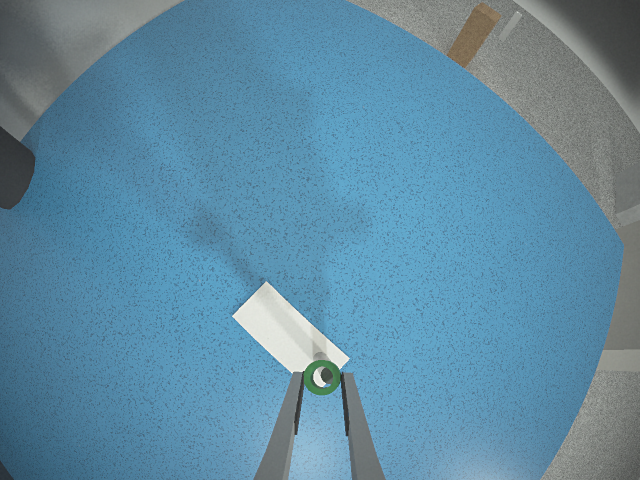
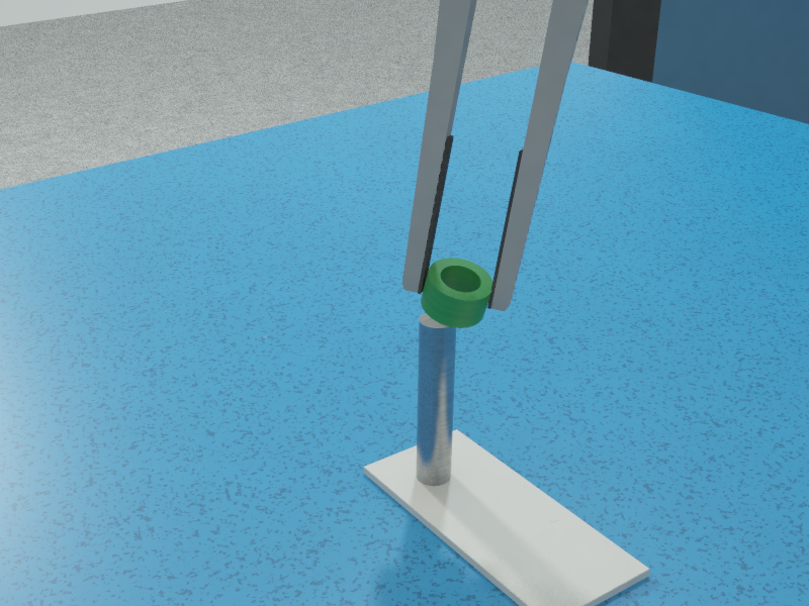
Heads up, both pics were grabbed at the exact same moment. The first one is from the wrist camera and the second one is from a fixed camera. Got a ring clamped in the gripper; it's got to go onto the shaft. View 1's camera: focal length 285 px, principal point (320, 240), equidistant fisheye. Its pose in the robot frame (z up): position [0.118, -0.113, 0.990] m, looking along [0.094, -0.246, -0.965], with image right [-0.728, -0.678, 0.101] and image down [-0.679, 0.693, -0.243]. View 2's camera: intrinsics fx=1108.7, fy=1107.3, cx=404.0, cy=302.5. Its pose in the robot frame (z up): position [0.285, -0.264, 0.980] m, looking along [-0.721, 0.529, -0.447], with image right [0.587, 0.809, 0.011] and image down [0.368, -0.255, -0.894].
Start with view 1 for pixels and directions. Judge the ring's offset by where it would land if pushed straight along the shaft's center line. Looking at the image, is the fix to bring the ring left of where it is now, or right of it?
The fix is to bring it right.

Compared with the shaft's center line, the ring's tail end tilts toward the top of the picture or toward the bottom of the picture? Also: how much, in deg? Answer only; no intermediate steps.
up, 11 degrees

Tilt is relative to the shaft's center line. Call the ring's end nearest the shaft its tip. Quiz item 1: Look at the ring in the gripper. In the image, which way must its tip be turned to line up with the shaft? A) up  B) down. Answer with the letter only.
A

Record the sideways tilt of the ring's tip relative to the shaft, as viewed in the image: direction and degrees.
Right, 13°

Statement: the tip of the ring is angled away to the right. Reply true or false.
true

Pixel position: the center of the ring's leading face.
(324, 376)

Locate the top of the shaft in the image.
(330, 374)

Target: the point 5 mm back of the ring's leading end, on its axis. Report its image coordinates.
(322, 377)

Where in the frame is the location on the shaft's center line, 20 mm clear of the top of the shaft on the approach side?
(336, 384)

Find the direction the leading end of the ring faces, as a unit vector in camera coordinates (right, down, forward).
[0.13, 0.42, 0.90]

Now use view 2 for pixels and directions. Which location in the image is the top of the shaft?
(437, 319)

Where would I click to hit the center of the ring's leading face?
(452, 306)

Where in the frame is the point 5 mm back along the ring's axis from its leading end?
(456, 292)

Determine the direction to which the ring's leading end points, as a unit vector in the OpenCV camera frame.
[-0.20, 0.75, 0.63]

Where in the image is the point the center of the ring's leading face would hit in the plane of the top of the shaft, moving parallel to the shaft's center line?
(451, 321)

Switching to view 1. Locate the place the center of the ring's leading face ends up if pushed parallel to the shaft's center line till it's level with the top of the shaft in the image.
(323, 375)
